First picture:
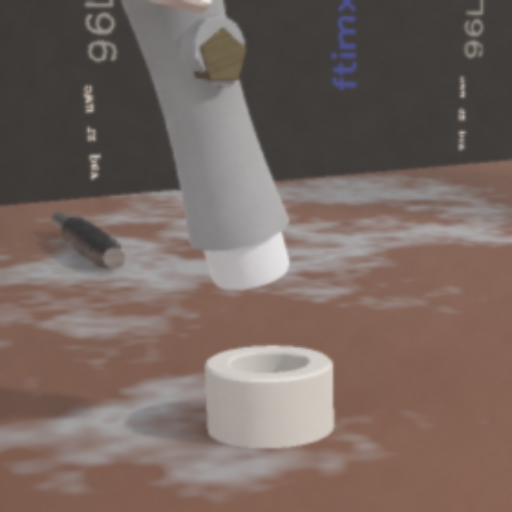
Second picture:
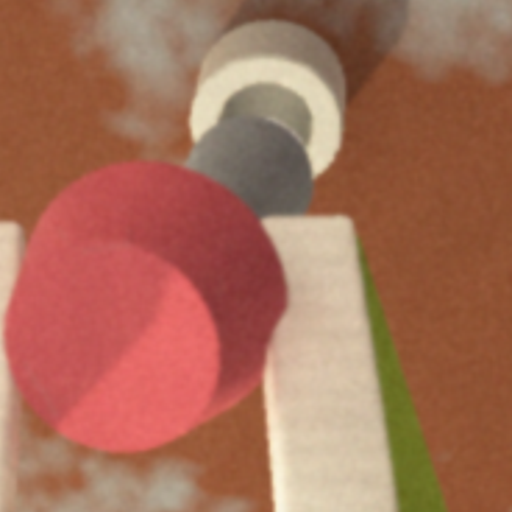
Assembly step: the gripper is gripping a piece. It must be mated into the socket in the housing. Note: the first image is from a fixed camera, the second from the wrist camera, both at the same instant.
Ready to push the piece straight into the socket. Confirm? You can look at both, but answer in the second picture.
Not yet. Swing the piece's back end 9.7° right and 12.8° farther from the camera, pivoting on its tip. Shift the piece 0.20 cm farther from the camera. Then push it straight in.
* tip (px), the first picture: (251, 273)
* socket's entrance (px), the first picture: (269, 361)
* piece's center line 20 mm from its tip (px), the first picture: (214, 142)
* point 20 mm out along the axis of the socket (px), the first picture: (264, 228)
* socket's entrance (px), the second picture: (266, 126)
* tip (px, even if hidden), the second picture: (262, 164)
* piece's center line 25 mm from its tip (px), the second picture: (210, 226)
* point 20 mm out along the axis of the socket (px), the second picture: (255, 208)
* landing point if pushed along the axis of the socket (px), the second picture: (269, 111)
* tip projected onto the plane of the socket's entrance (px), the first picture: (255, 361)
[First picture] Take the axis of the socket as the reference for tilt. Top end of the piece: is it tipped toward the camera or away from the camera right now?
toward
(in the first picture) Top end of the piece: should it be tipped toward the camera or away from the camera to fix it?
away
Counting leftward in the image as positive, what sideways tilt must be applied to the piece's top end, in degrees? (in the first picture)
-12.5°
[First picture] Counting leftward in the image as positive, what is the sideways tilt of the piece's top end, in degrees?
12.5°
